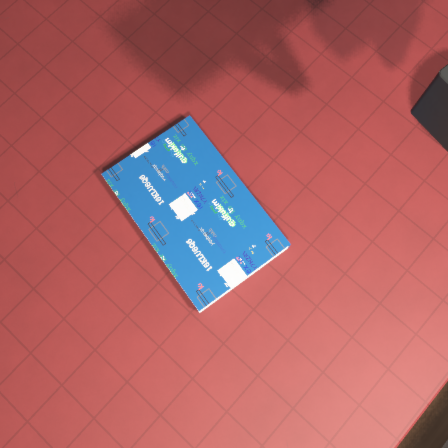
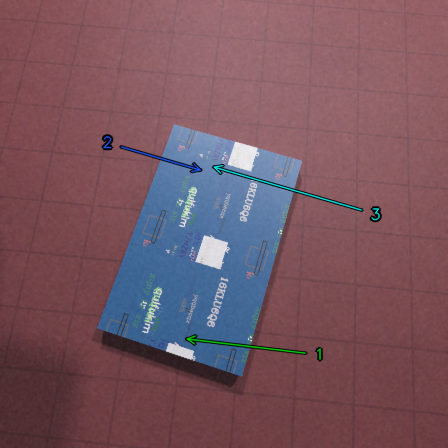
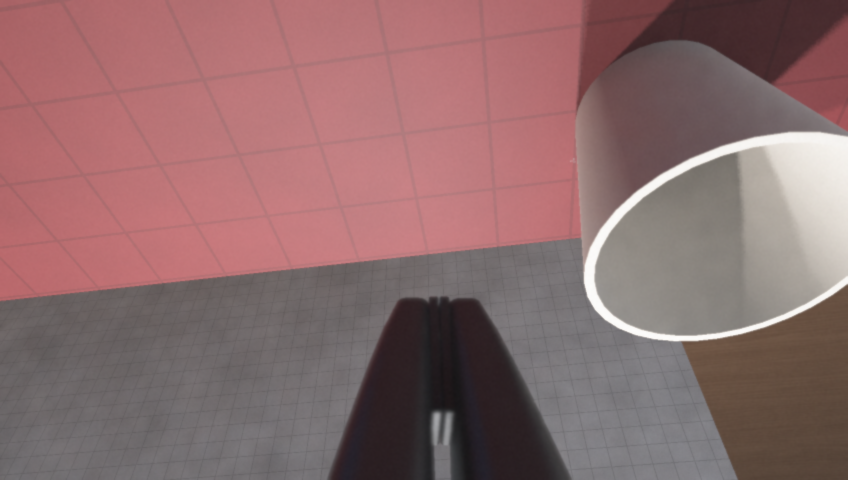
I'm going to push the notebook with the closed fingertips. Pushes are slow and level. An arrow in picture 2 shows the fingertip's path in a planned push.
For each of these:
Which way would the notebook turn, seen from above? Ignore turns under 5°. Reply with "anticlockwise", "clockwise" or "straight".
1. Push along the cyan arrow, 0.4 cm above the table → anticlockwise
